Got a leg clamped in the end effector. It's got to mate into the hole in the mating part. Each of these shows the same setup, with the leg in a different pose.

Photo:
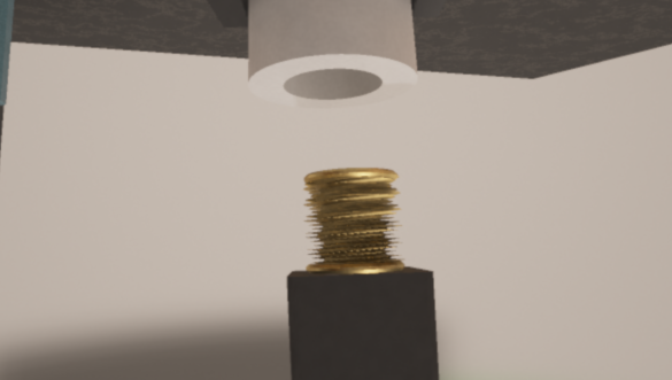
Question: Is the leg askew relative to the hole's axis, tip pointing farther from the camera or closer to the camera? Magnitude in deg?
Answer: 0°
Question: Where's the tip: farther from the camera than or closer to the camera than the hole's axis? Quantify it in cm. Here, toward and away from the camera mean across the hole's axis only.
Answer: 0.15 cm closer
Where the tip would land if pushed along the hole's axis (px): x=345, y=82

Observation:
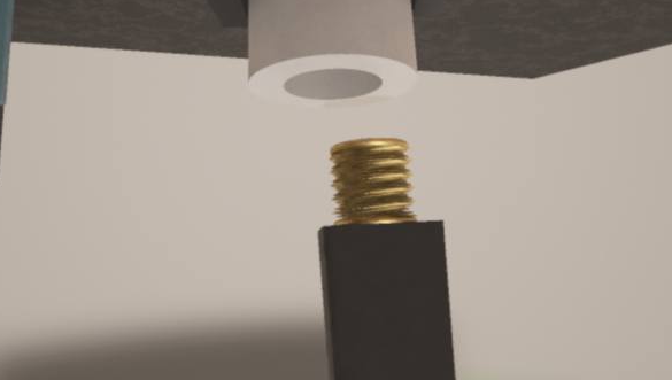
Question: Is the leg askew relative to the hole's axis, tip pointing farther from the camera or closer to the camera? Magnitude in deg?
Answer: 1° farther
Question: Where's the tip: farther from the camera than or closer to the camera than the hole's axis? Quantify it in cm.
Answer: 1.17 cm farther
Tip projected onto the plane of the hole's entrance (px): x=366, y=102

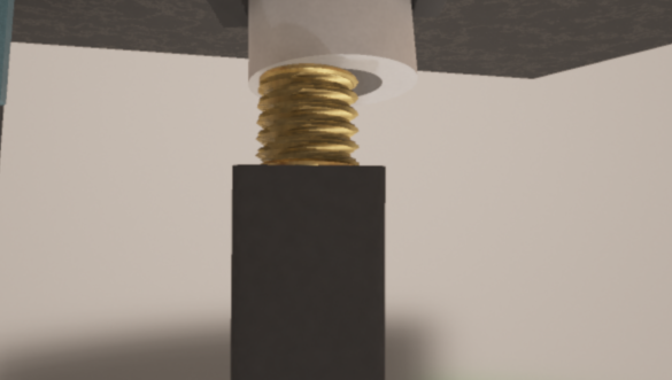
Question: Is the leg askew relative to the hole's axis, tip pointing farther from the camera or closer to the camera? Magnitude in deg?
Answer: 1° closer
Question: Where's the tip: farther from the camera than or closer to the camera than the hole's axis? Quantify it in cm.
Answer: 0.89 cm closer
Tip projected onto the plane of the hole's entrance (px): x=307, y=69

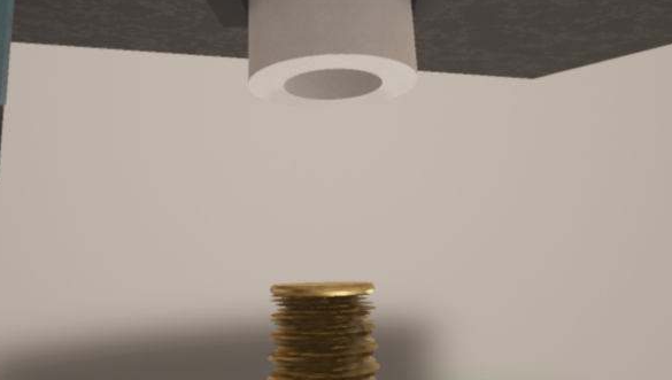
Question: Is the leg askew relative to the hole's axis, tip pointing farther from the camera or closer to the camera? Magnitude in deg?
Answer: 2° farther
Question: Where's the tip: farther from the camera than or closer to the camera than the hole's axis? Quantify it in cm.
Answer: 0.52 cm closer
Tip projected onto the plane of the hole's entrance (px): x=315, y=76

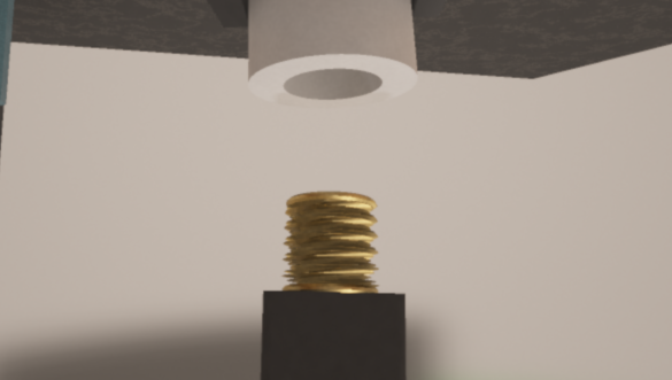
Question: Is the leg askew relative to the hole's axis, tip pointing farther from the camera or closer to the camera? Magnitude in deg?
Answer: 8° farther
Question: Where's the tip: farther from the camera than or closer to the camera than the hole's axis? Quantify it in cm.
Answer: 0.33 cm farther
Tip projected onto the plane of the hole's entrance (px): x=326, y=91

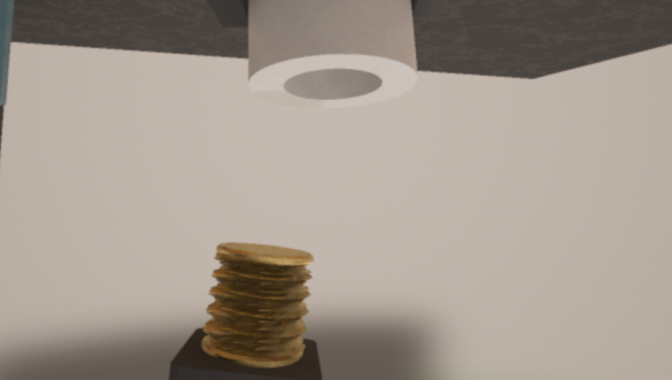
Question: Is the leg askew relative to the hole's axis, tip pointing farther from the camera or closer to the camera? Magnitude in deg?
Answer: 5° closer
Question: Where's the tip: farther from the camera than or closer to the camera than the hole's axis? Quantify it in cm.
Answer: 0.10 cm closer
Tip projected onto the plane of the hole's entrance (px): x=265, y=85

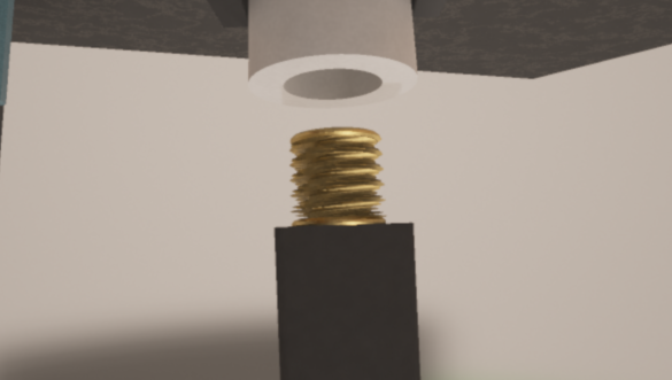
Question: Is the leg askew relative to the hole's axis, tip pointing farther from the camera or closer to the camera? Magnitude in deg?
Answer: 0°
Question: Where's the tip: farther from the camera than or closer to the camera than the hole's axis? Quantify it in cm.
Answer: 0.00 cm
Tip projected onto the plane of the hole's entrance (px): x=332, y=85

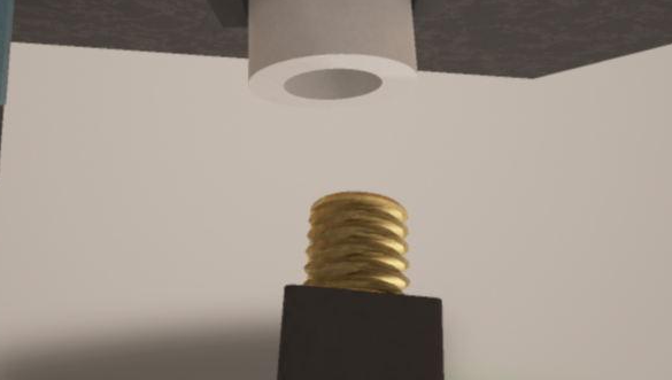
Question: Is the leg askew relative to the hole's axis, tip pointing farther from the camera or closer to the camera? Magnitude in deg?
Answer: 19° farther
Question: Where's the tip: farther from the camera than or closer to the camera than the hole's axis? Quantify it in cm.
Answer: 0.16 cm closer
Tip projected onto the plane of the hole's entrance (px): x=351, y=81
